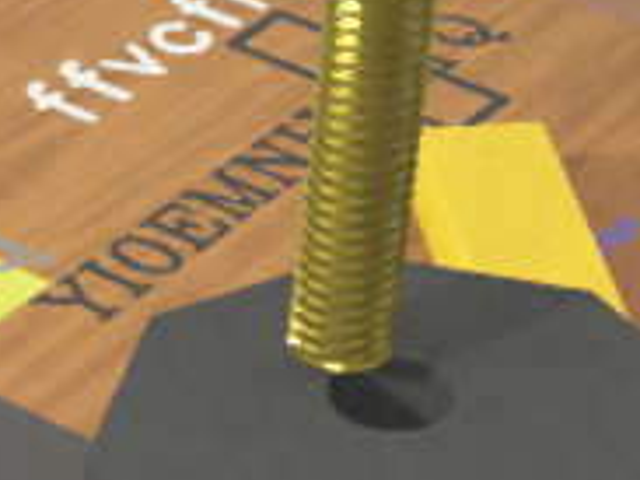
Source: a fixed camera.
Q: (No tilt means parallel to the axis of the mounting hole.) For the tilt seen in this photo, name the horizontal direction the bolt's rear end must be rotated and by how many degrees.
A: Left, 3°
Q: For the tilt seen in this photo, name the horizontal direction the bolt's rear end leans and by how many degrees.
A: Right, 3°
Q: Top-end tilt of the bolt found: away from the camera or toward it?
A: The top end is tilted 3° away from the camera.
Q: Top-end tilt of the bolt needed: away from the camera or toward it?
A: The top end needs tilting 3° toward the camera.
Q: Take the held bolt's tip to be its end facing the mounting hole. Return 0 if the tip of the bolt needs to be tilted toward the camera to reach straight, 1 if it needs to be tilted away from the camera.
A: 1
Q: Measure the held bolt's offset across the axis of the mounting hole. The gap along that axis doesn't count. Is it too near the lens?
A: No
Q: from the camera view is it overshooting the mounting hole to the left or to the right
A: to the left
